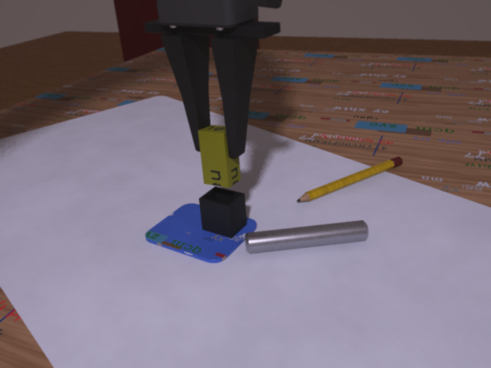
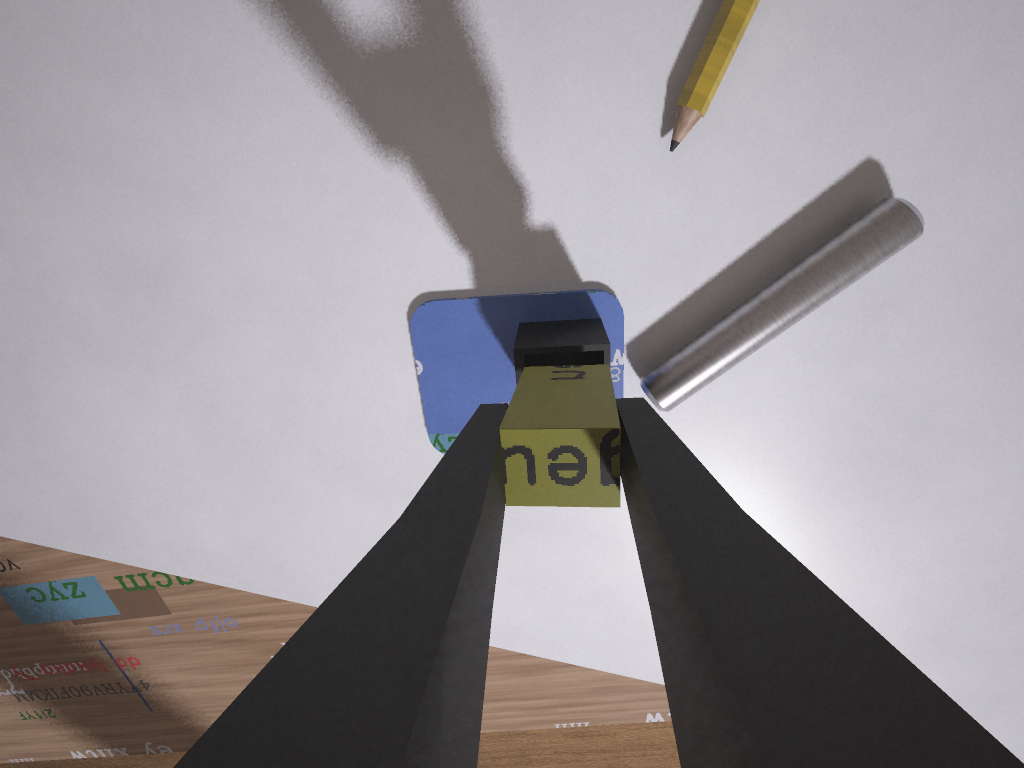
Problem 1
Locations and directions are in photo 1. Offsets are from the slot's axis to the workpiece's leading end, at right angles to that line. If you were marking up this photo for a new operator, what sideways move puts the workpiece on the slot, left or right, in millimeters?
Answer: Left, 1.3 mm

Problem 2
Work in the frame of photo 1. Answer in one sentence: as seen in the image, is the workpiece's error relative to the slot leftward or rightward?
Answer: Its error is rightward.

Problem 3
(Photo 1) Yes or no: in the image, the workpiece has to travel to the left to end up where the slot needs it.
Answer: Yes

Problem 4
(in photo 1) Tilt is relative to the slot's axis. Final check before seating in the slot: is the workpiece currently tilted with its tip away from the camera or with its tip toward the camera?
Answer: It is tilted with its tip 6° toward the camera.

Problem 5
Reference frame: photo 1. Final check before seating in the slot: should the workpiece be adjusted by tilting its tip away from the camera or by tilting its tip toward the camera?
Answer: It should be adjusted by tilting its tip 6° away from the camera.
